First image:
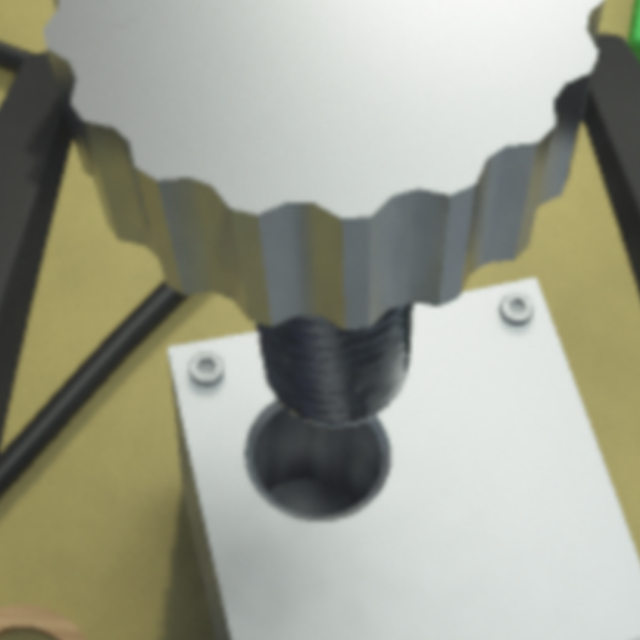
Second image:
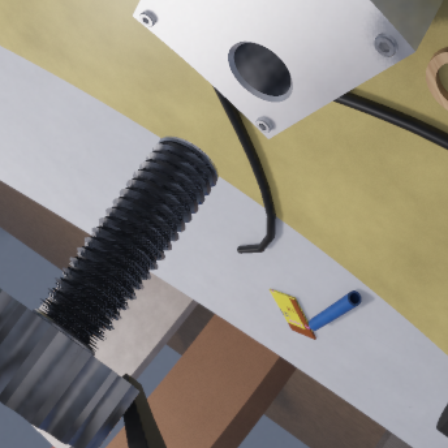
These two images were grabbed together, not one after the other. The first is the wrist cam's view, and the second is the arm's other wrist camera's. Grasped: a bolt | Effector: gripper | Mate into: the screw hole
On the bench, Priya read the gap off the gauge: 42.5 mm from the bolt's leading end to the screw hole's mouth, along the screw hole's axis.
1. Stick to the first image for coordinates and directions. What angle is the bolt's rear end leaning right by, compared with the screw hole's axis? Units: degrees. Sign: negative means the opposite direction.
-5
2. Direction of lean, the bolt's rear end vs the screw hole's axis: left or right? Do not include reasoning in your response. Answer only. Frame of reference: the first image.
Left
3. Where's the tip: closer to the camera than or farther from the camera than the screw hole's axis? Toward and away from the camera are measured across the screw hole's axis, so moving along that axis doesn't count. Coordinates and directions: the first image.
Closer
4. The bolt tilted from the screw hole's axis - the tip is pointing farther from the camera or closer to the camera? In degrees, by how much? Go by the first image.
Farther, 1°
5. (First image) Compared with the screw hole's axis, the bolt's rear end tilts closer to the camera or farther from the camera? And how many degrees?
Closer, 1°
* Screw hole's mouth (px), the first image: (318, 453)
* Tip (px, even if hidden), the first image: (336, 361)
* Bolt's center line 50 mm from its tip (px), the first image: (328, 154)
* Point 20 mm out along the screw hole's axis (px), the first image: (325, 405)
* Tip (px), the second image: (189, 159)
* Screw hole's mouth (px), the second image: (259, 72)
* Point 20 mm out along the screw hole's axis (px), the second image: (226, 110)
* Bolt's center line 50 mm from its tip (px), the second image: (81, 308)
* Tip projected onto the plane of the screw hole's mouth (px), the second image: (266, 70)
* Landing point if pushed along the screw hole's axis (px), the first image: (318, 471)
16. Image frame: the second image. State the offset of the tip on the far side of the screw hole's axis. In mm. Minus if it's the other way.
-3.0
